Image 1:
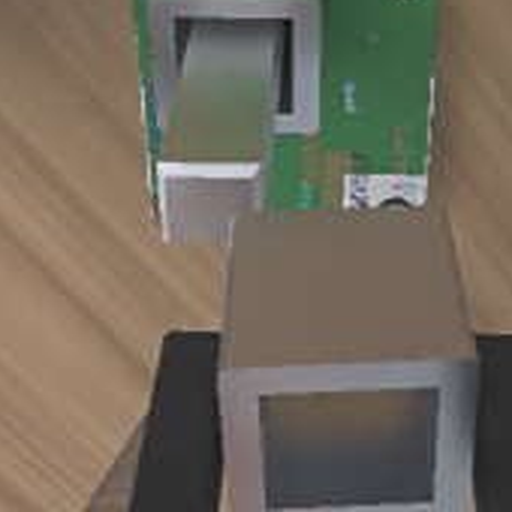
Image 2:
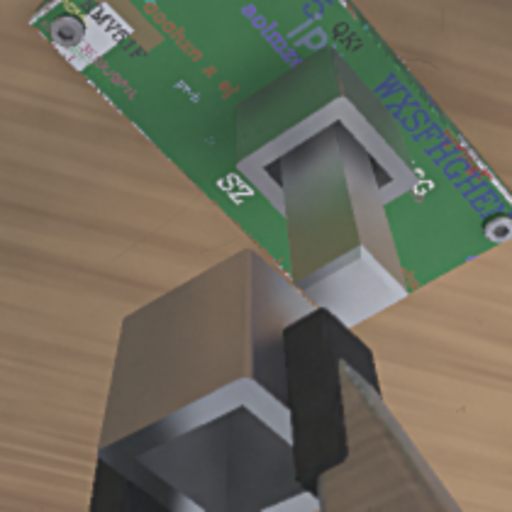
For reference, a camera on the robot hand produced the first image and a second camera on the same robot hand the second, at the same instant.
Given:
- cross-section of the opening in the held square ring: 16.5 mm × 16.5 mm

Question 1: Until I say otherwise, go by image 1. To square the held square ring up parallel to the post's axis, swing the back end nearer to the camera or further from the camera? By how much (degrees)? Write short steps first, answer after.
If it were straight, the held square ring would be seen about 52° from end-on
It's seen about 52° from end-on
Its back end leans 52 - 52 = 0°
Answer: 0°
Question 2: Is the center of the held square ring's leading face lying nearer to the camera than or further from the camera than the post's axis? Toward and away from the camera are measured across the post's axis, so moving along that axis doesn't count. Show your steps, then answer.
Image 1: leading end at [340, 285], post at [209, 210]
Image 2: leading end at [237, 331], post at [352, 295]
Let g be the gap along the axis, d the offset away from image 1's camera, and s the offset to the right in image 1
s ≈ 15.5 mm
In image 1 it looks 5.4 mm out along the axis: 0.75 g + 0.66 d - 0.06 s = 5.4
In image 2 it looks 2.4 mm out along the axis: 0.77 g - 0.59 d + 0.25 s = 2.4
Solving: g = 2.9 mm, d = 6.3 mm
Answer: Further
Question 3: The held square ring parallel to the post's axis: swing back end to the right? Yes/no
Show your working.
Leading end at [340, 285]
10 mm back along its center line: [345, 374]
If it were straight, that would be at [340, 375]
The difference has a component of 5.1 px to the right
At about 9.79 px/mm, that's 5.1 / 9.79 = 0.5 mm
Its back end leans asin(0.5 / 10) = 3° that way, so its leading end points to the left
Answer: No
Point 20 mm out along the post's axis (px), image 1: [177, 393]
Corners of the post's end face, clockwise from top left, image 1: [163, 176], [251, 177], [254, 243], [168, 242]
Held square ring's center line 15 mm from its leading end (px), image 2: [234, 449]
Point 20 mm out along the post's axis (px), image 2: [382, 447]
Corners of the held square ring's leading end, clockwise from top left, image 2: [119, 318], [248, 243], [356, 344], [227, 407]
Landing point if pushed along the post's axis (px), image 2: [236, 312]
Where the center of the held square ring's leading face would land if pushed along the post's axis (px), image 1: [340, 261]
